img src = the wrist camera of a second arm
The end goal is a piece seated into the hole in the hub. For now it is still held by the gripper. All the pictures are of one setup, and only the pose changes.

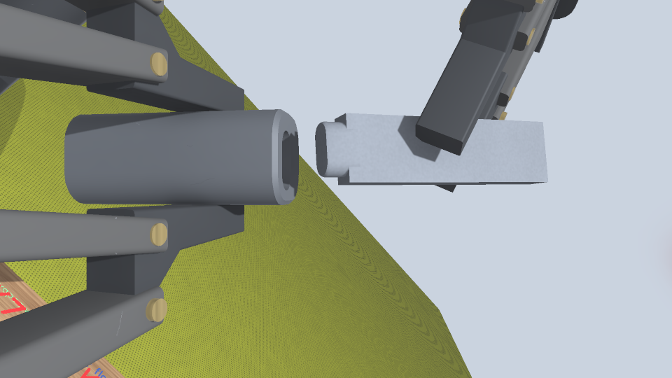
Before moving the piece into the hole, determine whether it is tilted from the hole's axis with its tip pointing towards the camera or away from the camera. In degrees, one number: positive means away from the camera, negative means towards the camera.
-34
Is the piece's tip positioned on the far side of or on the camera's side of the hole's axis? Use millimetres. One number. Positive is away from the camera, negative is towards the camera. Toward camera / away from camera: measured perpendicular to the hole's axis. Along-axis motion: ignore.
-1.2
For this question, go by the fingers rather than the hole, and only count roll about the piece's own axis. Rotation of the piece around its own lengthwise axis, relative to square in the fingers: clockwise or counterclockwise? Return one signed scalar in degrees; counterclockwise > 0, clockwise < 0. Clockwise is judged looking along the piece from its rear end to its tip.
22
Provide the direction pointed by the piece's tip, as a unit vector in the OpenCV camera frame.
[-0.91, 0.02, -0.42]

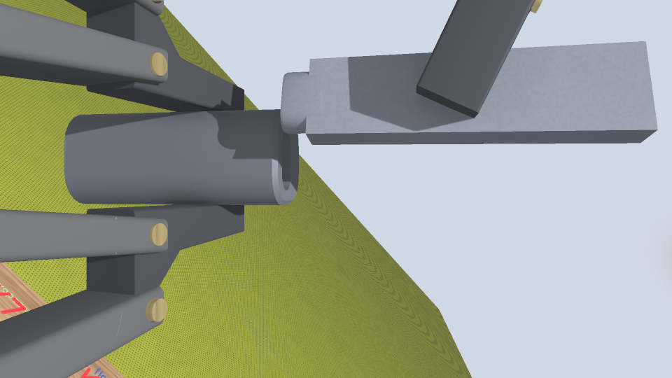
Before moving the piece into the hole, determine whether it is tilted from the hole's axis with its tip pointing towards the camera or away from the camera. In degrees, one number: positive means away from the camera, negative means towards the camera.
0
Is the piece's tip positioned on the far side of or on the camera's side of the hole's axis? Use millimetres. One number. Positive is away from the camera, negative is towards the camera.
-13.5
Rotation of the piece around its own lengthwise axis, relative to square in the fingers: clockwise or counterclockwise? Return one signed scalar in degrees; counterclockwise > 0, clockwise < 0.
-15
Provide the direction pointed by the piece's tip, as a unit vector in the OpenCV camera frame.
[-0.99, 0.00, 0.16]

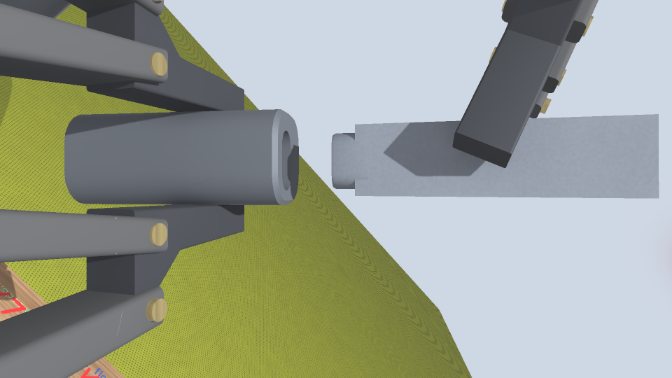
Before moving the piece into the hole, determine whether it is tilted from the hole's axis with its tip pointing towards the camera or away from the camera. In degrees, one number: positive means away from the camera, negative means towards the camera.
0
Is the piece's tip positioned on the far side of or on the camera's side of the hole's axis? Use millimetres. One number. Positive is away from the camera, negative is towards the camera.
0.3
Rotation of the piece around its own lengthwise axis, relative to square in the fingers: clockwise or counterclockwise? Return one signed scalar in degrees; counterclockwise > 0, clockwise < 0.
21
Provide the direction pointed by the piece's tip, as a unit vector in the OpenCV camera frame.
[-0.99, 0.00, 0.16]

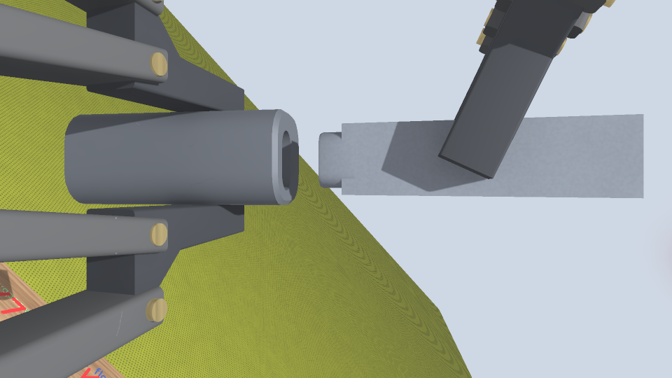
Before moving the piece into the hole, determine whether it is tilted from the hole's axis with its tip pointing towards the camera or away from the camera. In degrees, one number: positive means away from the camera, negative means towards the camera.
0
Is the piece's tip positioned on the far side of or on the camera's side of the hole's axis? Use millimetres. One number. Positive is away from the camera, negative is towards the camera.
0.0
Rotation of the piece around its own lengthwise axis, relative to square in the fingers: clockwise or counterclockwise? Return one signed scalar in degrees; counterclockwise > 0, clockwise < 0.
0
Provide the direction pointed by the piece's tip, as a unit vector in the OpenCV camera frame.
[-0.99, 0.00, 0.16]

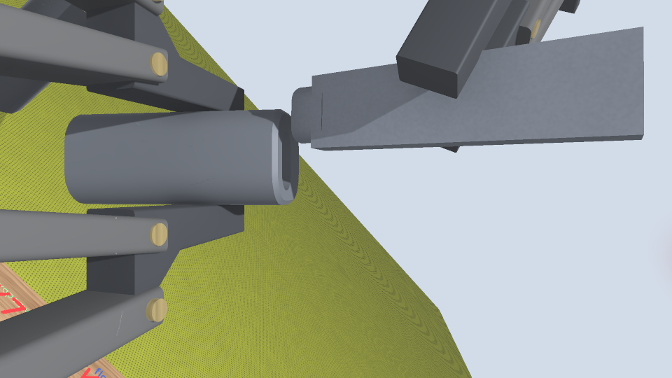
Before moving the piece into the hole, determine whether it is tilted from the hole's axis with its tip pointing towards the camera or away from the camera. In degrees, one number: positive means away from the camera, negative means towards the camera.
20
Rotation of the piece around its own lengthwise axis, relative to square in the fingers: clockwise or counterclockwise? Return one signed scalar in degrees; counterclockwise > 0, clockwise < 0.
25
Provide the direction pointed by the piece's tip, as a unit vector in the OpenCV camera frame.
[-0.87, 0.00, 0.49]

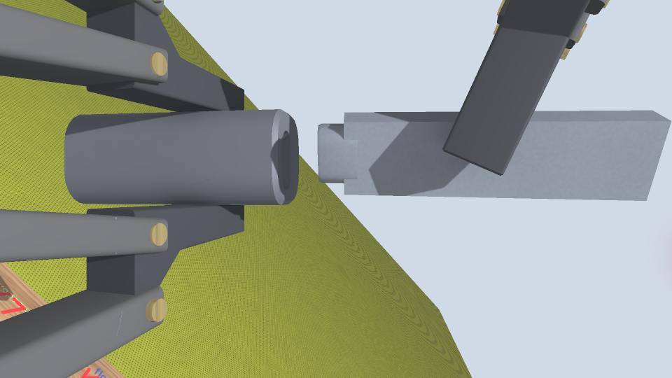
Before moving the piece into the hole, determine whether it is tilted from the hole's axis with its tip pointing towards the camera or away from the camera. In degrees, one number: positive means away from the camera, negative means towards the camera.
-6
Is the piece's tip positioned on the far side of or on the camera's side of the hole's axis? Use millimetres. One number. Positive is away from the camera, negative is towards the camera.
-11.3
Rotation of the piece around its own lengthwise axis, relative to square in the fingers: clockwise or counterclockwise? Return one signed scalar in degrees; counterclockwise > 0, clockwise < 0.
27
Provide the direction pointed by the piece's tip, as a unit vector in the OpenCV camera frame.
[-1.00, -0.01, 0.05]

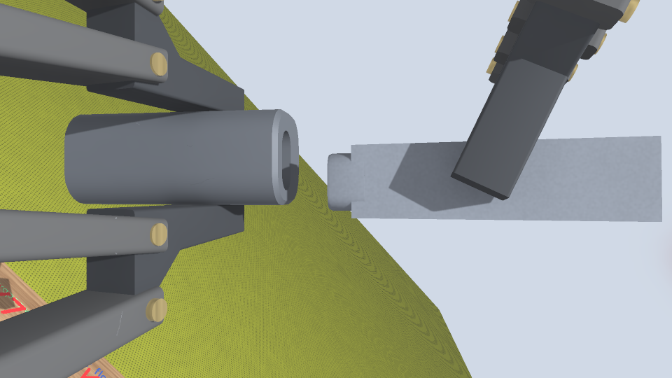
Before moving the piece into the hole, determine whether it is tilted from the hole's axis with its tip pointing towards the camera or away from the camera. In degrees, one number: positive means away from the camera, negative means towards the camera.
0
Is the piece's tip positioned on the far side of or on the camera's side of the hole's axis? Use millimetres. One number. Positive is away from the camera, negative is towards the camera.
-2.7
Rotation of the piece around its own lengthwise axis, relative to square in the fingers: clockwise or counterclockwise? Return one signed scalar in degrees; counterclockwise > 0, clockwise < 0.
5
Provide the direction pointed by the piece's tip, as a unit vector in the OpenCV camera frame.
[-0.99, 0.01, 0.15]

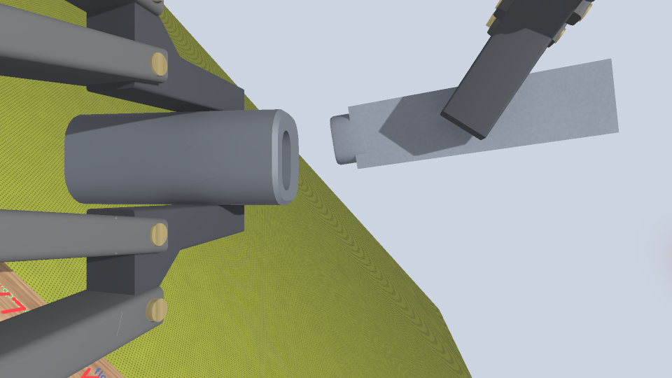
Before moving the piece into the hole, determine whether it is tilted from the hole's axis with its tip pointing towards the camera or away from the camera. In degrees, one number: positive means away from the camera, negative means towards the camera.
1
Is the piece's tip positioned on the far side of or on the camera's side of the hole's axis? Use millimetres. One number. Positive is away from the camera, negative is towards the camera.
17.2
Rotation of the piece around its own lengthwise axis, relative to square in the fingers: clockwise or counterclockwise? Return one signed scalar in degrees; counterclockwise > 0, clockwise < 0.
6
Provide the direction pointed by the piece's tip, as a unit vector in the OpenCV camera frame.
[-0.97, 0.14, 0.18]
